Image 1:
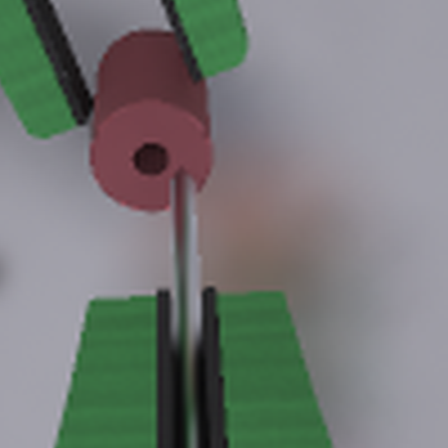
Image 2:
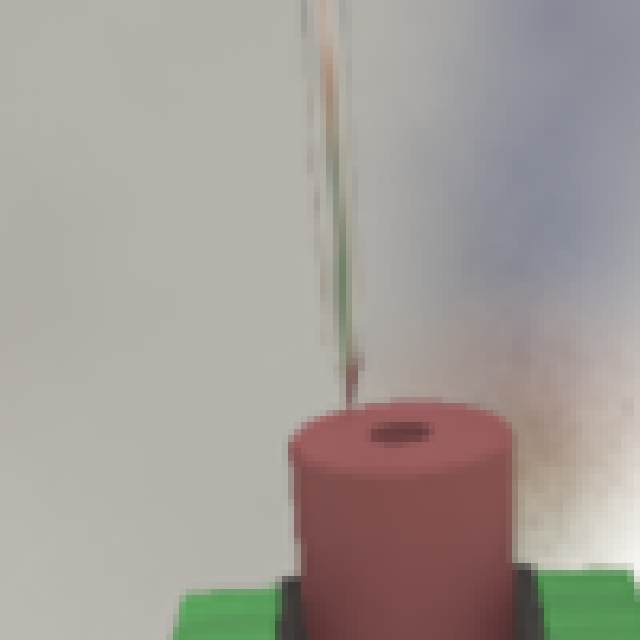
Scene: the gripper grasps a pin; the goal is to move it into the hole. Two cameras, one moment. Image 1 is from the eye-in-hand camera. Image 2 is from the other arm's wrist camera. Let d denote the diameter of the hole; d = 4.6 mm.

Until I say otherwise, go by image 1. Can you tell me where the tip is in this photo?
[181, 167]

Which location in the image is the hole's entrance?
[151, 159]

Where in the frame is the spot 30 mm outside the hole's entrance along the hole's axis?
[150, 291]

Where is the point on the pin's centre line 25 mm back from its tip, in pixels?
[185, 276]

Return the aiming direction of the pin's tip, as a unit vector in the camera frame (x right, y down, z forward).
[-0.02, -0.59, 0.81]

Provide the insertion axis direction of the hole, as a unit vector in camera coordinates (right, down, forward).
[-0.02, -0.59, 0.81]

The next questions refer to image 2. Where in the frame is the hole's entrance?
[400, 432]

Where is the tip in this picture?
[349, 404]

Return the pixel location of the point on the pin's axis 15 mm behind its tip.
[335, 180]

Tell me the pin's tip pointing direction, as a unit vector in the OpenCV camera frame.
[0.05, 0.89, 0.45]

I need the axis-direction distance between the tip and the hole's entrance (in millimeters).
1.7

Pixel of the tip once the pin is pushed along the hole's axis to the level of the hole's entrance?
[351, 428]

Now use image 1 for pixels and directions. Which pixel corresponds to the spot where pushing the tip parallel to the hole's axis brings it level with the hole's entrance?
[181, 161]
